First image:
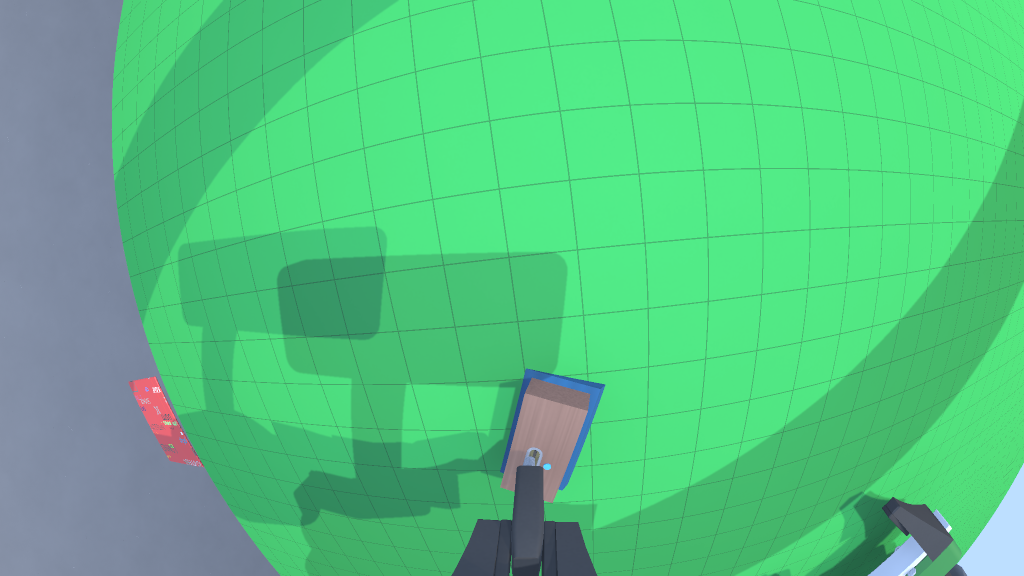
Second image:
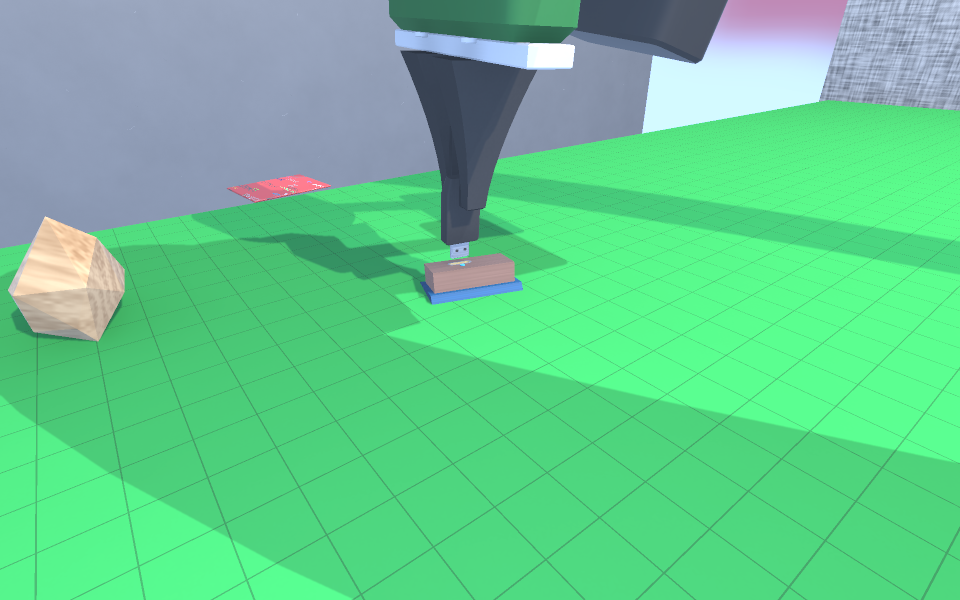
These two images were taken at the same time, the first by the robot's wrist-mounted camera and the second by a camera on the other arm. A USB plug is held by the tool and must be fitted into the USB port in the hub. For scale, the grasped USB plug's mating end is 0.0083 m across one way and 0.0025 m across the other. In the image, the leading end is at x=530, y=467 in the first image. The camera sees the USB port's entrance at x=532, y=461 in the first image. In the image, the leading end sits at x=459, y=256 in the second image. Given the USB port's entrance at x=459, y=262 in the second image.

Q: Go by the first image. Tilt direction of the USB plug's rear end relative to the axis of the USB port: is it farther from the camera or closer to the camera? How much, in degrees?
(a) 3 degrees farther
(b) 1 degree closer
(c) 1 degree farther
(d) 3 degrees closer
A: d
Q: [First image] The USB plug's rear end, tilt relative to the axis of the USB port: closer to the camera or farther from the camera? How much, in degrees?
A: 3 degrees closer
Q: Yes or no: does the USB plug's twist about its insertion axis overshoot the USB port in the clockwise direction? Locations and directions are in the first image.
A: No
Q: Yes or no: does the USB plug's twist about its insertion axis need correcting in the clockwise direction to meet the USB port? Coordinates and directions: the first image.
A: Yes
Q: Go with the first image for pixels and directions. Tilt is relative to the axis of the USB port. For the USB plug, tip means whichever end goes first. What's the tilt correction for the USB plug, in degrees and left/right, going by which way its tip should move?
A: 11° right
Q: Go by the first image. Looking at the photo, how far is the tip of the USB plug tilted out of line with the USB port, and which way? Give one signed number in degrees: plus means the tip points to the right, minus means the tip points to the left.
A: -11°
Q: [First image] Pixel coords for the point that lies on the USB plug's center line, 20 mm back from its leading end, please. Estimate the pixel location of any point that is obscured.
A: x=527, y=525
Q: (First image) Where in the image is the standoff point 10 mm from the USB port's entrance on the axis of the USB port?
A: x=523, y=486
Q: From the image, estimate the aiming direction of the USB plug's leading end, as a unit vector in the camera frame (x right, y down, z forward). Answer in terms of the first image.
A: [0.06, -0.24, 0.97]
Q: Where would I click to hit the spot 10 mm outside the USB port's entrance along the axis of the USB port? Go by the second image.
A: x=458, y=238
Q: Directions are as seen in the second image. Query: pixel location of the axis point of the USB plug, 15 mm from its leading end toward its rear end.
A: x=460, y=221
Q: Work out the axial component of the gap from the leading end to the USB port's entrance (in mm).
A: 3
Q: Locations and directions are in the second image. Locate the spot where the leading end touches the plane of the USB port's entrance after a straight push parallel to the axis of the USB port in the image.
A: x=459, y=262
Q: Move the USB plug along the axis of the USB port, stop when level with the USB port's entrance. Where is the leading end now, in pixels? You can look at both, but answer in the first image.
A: x=532, y=461
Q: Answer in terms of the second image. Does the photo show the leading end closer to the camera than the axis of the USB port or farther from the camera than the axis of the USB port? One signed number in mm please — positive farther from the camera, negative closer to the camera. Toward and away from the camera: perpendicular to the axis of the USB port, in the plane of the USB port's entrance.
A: 0
